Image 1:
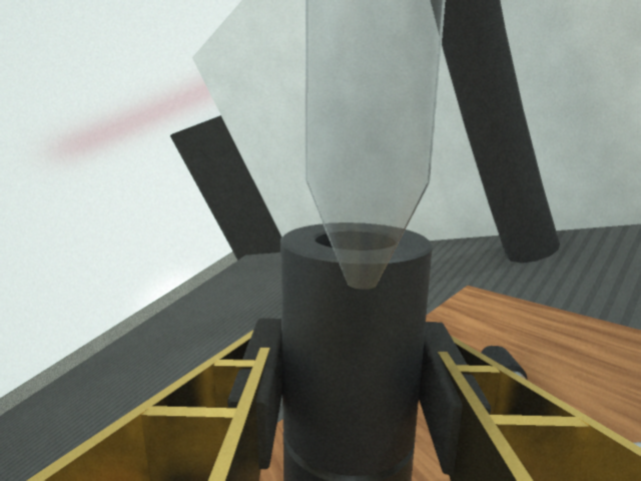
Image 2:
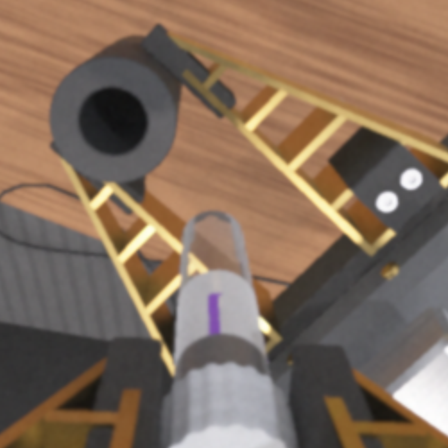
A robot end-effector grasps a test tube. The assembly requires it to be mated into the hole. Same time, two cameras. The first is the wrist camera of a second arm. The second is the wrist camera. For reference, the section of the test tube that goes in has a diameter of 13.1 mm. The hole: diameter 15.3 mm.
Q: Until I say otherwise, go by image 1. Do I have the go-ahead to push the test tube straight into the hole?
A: Not yet. Shift the test tube 1.2 mm to the left and 31.6 mm further from the camera. Then guide it straight in.
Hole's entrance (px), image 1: (355, 238)
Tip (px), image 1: (361, 283)
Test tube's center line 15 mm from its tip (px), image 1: (367, 148)
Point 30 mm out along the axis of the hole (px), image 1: (361, 69)
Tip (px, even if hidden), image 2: (211, 222)
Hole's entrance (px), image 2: (113, 121)
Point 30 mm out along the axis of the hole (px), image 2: (94, 151)
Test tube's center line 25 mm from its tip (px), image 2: (214, 262)
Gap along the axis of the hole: 2.9 mm
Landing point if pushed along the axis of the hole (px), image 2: (211, 218)
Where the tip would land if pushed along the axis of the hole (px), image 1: (360, 307)
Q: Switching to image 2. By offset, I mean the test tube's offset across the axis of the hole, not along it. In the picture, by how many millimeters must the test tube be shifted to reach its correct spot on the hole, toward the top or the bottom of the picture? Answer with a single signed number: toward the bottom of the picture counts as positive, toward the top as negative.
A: -22.6 mm
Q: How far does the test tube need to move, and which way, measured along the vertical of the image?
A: 22.6 mm toward the top
